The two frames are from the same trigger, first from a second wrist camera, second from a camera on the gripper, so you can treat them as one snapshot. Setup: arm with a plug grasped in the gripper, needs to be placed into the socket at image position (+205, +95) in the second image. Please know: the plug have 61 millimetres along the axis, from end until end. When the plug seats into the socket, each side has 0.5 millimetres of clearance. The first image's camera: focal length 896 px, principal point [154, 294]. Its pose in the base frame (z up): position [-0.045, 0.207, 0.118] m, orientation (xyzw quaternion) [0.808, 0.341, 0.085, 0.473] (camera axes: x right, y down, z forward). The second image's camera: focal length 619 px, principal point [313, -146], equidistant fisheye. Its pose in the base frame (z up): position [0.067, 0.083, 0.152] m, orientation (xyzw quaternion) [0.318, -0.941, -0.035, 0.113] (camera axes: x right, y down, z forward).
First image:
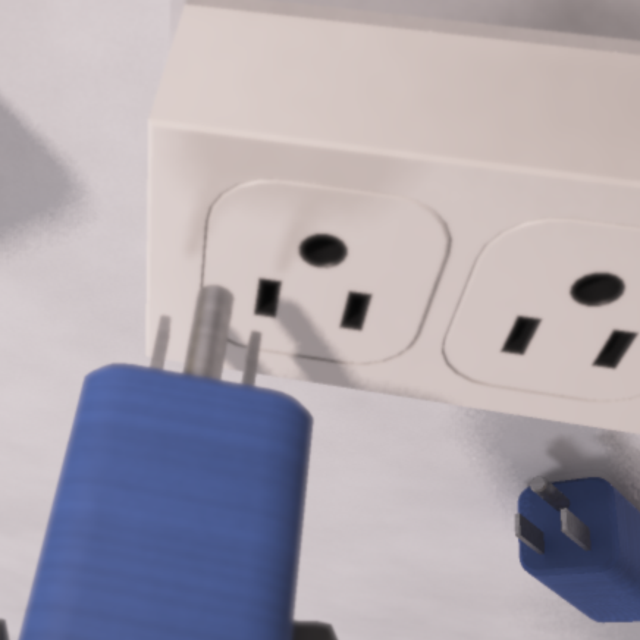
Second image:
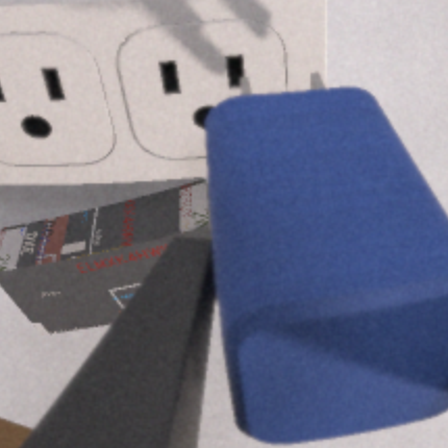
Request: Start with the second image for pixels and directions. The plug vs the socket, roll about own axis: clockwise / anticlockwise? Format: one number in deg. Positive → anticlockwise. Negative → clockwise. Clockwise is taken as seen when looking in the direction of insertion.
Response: -2.8
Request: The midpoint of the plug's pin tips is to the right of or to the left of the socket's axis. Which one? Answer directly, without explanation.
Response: Right
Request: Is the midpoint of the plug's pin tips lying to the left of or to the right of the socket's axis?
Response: Right
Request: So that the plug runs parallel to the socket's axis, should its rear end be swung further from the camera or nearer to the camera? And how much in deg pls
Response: Further, 10.6°
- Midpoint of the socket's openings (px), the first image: [316, 280]
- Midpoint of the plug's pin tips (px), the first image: [212, 314]
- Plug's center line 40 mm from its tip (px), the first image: [160, 614]
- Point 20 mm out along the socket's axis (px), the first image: [306, 394]
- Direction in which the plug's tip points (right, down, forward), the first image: [0.18, -0.84, 0.51]
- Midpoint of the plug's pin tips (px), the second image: [280, 113]
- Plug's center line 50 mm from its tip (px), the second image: [341, 311]
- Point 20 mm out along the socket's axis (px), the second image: [212, 167]
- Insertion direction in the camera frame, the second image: [-0.19, -0.29, 0.94]
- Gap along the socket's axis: 0.009 m
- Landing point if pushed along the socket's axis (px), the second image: [273, 85]
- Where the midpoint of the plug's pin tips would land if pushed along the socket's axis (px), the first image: [221, 270]
